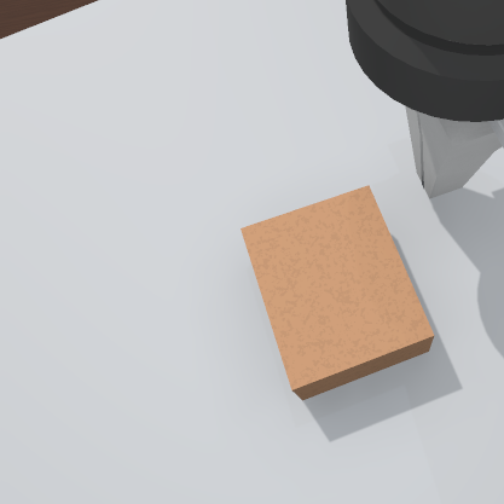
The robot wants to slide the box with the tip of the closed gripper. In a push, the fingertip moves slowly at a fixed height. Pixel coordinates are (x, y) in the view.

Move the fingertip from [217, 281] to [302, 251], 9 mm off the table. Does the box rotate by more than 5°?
Yes.
